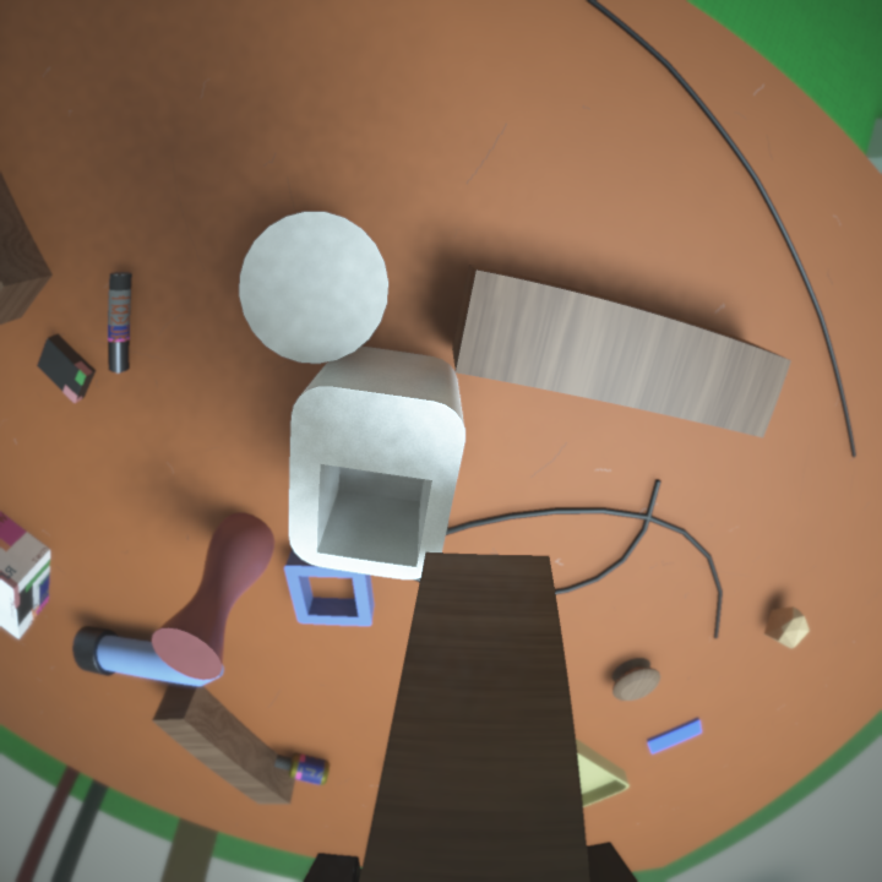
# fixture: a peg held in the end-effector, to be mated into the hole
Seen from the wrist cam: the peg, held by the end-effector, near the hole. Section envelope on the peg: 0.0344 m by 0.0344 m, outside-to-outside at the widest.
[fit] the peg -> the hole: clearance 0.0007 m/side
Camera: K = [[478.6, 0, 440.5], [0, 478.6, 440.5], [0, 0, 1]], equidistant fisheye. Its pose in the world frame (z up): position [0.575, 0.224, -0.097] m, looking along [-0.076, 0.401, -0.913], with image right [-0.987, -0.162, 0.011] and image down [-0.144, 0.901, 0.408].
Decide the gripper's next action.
Tilt the peg's back end 5.8 deg to the right, pivoting on its tip. Roll it 10.1 deg clockwise, as seen from its back end. Move the peg 36.4 mm to the left and 9.3 mm toward the viewer. Then slide it straight in.
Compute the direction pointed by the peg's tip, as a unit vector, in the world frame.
[-0.10, 0.00, -0.99]
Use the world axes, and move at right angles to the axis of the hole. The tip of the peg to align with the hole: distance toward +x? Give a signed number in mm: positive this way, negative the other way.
37.3
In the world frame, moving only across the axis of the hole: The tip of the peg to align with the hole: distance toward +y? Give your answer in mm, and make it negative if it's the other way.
-4.8
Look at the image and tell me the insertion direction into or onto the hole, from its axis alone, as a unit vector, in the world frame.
[0.00, 0.00, -1.00]
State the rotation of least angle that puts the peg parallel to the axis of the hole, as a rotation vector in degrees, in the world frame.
[0, -6, 0]
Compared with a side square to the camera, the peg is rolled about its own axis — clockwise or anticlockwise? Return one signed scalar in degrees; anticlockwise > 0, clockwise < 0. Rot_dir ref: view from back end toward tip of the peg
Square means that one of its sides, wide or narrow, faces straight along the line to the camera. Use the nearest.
-1.4
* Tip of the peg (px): (485, 600)
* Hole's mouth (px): (370, 519)
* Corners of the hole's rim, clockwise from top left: (320, 463), (432, 480), (416, 567), (316, 552)
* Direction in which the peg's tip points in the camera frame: [0.09, -0.39, 0.92]
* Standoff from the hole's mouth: 27.8 mm
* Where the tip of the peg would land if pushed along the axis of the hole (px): (478, 545)
